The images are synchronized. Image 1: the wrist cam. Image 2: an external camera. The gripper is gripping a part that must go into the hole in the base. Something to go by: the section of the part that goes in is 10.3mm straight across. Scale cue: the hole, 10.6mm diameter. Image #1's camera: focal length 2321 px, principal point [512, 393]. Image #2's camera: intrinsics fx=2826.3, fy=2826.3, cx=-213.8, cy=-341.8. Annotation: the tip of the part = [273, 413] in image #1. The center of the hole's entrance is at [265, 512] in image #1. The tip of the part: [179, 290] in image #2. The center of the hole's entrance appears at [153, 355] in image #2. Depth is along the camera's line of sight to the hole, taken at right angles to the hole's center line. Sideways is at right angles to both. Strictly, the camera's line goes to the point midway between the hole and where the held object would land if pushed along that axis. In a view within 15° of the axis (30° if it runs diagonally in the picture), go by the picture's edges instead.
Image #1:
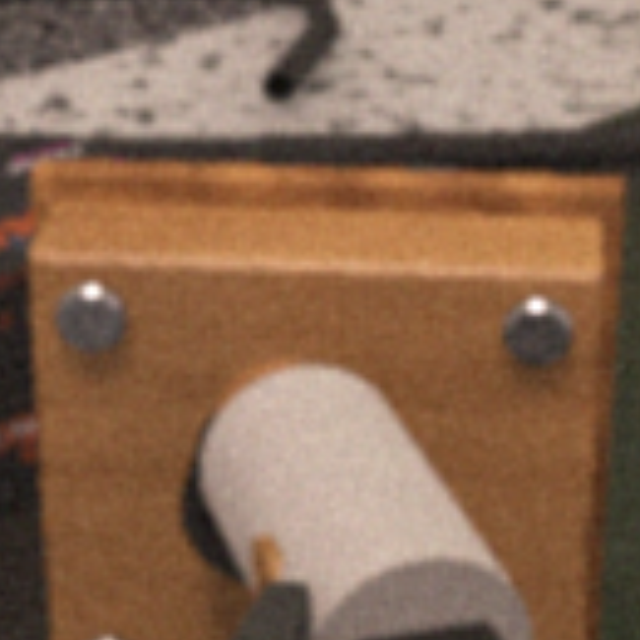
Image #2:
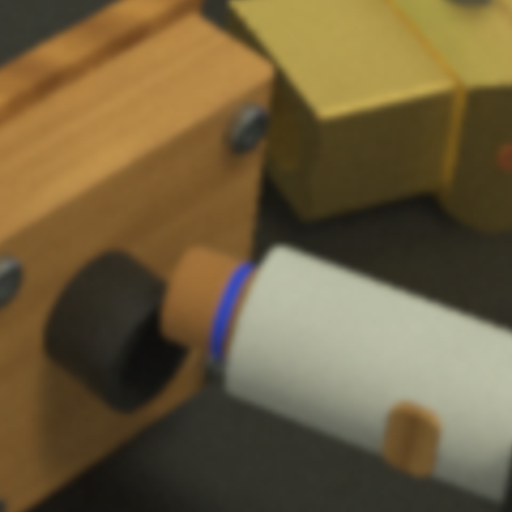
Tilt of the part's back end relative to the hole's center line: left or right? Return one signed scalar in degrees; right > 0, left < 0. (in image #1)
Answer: 20
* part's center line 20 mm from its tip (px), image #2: [356, 359]
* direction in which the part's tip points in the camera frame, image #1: [-0.34, -0.42, 0.84]
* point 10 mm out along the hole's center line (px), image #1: [253, 569]
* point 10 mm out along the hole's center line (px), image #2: [221, 407]
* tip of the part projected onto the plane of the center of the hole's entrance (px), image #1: [275, 403]
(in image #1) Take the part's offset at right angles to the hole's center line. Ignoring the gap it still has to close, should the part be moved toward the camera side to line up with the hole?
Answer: No
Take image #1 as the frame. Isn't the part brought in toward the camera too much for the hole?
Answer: Yes
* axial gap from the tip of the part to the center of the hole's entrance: 2 mm
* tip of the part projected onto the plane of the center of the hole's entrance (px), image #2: [167, 281]
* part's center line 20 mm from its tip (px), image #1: [338, 523]
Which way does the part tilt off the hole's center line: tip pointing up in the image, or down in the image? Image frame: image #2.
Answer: down
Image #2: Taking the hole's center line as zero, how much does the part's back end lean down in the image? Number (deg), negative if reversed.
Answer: -15
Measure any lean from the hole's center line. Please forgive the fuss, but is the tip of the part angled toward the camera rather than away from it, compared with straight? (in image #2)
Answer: Yes
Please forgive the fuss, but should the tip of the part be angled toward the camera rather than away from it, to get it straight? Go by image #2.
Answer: No
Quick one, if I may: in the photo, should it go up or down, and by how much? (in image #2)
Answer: Down, 7 mm
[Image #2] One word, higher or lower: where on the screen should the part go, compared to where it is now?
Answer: lower
